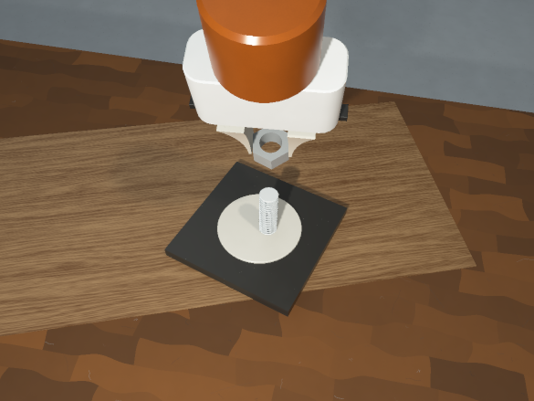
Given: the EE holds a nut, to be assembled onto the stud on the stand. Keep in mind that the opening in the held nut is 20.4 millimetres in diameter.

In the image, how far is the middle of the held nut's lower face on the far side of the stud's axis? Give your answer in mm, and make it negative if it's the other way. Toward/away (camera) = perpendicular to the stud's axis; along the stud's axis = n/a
13.6

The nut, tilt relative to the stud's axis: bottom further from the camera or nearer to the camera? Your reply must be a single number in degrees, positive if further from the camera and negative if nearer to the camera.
18

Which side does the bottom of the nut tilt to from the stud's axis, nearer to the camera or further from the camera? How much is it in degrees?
Further, 18°

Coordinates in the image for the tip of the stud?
(268, 194)

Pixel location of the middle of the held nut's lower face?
(271, 151)

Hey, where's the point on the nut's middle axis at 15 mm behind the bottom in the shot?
(270, 143)

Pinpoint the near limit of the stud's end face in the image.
(268, 201)

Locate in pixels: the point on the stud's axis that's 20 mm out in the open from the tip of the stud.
(269, 180)

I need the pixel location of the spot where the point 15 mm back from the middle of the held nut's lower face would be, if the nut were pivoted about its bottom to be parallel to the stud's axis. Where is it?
(271, 139)

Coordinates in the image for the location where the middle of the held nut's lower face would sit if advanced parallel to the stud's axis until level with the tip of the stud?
(270, 184)
